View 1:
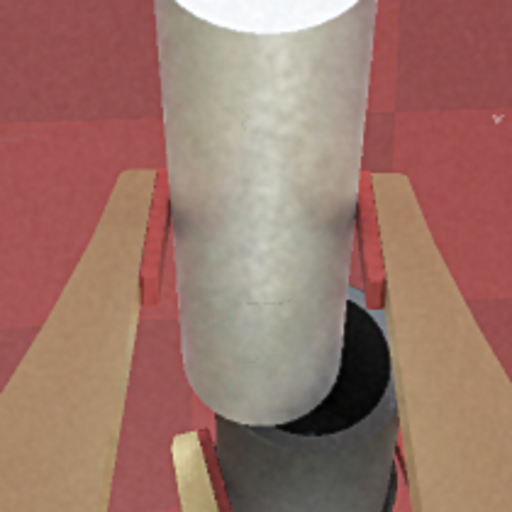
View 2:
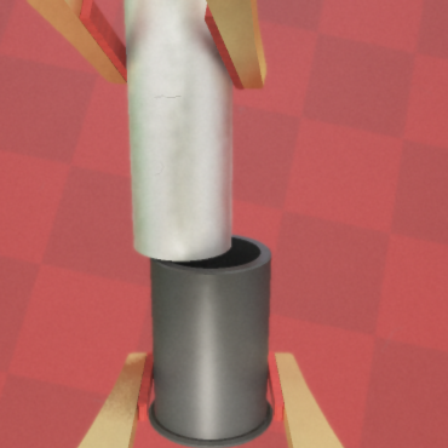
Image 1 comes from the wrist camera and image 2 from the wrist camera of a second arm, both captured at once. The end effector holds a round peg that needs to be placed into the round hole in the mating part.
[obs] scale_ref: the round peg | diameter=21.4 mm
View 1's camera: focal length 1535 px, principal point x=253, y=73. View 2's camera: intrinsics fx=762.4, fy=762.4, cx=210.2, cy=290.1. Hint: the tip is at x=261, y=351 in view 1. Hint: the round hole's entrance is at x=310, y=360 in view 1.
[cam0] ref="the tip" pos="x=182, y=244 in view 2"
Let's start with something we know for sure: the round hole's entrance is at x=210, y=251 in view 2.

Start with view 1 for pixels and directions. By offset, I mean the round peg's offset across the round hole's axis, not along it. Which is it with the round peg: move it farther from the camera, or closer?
Move it closer to the camera, 1 mm.

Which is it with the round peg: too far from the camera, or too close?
Too far from the camera, 1 mm.
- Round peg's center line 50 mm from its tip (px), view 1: x=264, y=142
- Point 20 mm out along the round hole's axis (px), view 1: x=315, y=288
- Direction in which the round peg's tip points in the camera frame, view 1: [0.00, 0.60, 0.80]
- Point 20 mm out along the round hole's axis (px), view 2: x=210, y=159
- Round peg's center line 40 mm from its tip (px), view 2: x=179, y=54
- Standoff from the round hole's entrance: 1 mm
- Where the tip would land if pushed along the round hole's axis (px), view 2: x=182, y=247
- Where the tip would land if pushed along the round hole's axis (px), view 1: x=261, y=354
